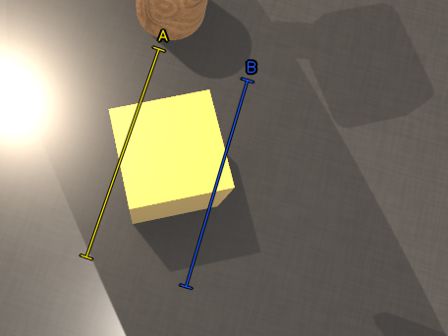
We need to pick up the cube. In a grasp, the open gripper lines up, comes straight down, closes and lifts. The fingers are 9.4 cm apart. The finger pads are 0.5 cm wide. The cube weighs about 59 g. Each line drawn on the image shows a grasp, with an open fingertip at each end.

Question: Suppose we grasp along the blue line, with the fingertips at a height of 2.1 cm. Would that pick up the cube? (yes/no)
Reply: no
